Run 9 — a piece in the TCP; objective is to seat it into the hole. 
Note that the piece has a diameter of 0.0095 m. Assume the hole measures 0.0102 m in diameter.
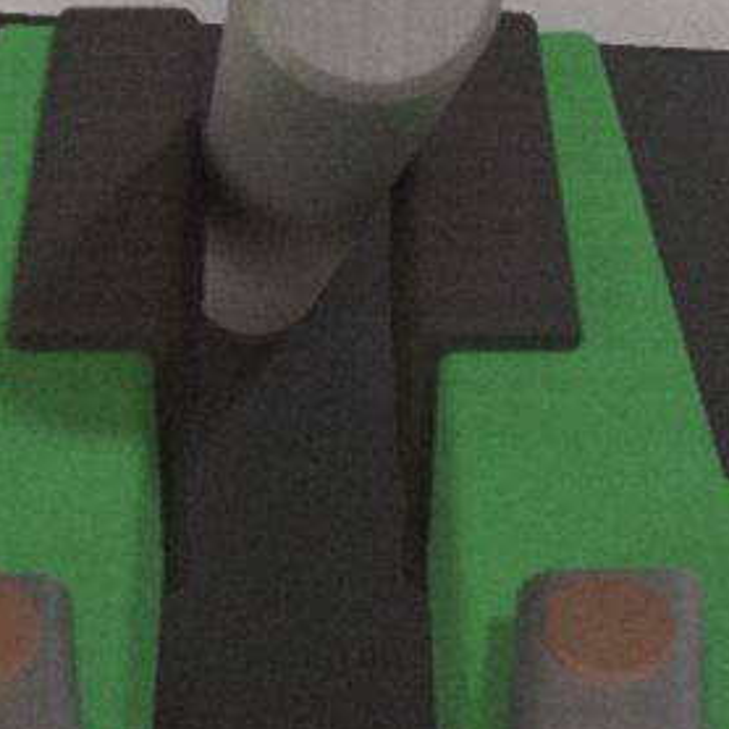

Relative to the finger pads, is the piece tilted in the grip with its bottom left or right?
left
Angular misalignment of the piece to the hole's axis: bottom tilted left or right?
left
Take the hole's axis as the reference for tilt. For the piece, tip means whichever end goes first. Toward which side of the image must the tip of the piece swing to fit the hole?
Right
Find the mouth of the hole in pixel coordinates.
[255, 271]
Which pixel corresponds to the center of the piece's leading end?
[254, 267]
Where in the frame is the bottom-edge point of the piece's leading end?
[254, 326]
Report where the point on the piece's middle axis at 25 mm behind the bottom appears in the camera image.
[276, 211]
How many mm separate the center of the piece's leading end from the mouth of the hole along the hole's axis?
Hard to tell from nearly end-on: roughly 0 to 6 mm. A side view would settle it.
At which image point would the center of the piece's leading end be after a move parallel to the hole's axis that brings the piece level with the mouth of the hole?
[255, 271]
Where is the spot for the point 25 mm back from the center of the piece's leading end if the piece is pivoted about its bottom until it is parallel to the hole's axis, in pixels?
[247, 211]
